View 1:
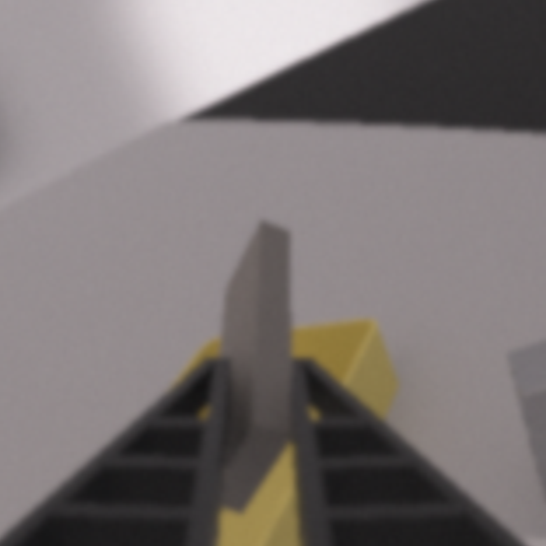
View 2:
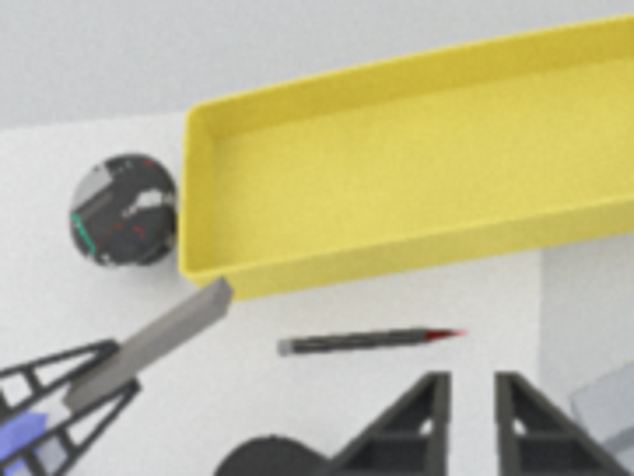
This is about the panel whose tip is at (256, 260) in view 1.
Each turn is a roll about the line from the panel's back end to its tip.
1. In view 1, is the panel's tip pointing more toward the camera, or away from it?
Away

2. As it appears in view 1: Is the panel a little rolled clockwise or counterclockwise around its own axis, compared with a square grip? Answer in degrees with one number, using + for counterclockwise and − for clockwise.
-24
